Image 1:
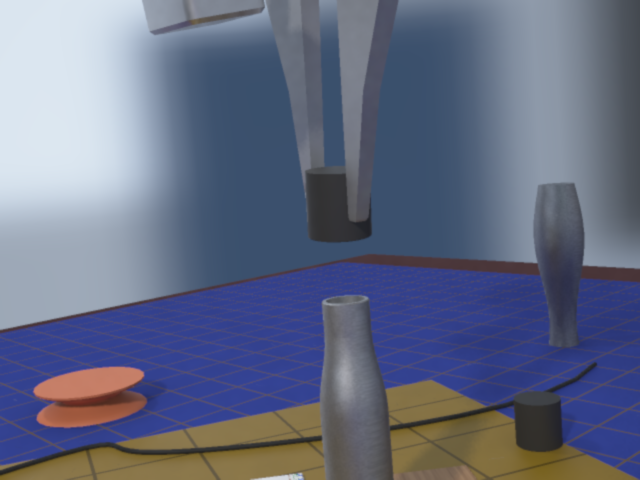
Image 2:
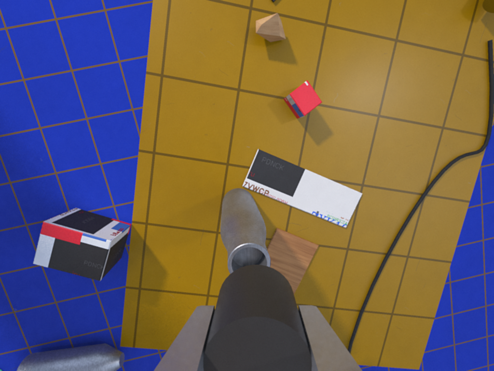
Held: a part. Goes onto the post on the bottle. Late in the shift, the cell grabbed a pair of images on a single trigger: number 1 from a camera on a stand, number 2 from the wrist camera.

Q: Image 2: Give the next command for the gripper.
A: Tilt the part's tail end 6° right and 2° farther from the camera, pivoting on its leading end. Then push it straight on.
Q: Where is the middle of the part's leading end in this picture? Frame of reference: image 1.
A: [340, 235]
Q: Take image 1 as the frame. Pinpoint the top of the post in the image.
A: [345, 299]
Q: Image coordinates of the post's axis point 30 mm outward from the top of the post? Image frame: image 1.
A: [339, 219]
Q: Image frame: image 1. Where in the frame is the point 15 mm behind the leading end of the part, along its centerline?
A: [338, 195]
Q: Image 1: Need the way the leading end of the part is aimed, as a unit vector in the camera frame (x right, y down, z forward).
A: [0.05, 0.98, 0.21]
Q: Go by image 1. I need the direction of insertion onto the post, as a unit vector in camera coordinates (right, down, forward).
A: [0.08, 0.99, 0.11]
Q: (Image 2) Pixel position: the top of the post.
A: [249, 263]
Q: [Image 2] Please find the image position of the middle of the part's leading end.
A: [256, 299]
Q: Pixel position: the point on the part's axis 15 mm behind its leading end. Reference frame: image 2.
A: [256, 334]
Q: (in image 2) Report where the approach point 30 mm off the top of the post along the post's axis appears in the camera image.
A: [258, 312]
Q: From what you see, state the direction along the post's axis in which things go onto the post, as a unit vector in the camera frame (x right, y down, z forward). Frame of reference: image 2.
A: [-0.08, -0.16, 0.98]
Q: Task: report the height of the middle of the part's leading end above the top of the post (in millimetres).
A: 24
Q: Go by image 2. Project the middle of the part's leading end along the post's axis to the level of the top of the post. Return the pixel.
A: [249, 263]
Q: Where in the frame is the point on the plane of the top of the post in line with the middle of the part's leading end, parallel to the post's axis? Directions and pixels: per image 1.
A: [345, 299]
